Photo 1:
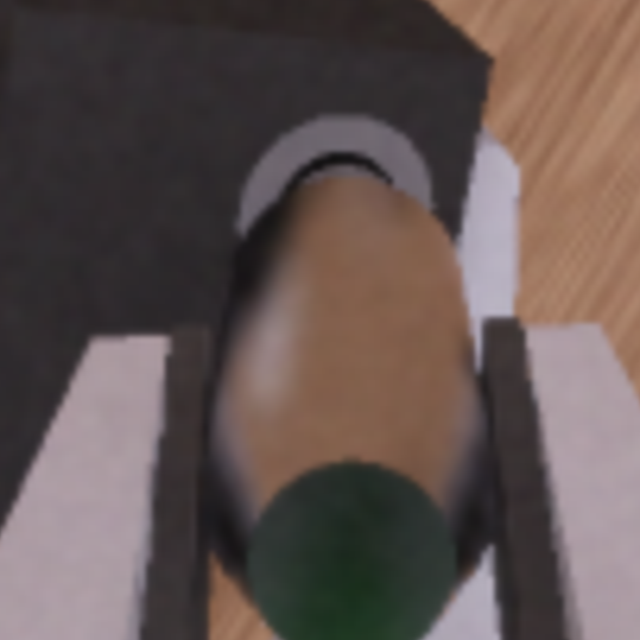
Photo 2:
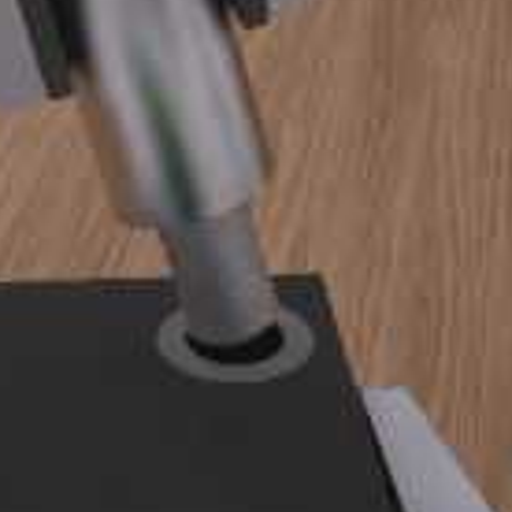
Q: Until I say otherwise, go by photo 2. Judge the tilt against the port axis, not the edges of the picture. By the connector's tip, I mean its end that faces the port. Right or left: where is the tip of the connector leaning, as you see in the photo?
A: right

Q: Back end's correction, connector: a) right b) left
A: a
